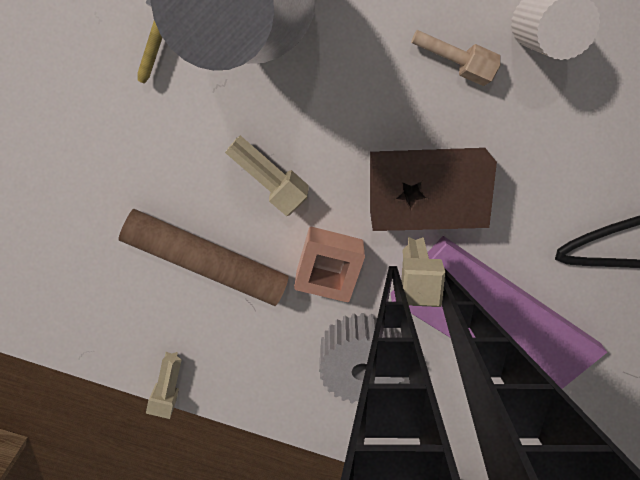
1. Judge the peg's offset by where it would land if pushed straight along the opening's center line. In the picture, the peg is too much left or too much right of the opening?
Too much left

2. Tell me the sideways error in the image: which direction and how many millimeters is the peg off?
Left, 4.6 mm

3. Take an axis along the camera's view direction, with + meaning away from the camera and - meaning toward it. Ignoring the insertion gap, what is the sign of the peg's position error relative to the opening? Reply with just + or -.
+

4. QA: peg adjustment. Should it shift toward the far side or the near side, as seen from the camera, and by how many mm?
Near side, 14.2 mm

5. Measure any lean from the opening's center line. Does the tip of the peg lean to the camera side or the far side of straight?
It leans to the far side, by 7°.

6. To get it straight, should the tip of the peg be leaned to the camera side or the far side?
Lean it 7° to the camera side.

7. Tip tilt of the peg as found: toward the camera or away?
As found, the tip is tilted 7° away from the camera.
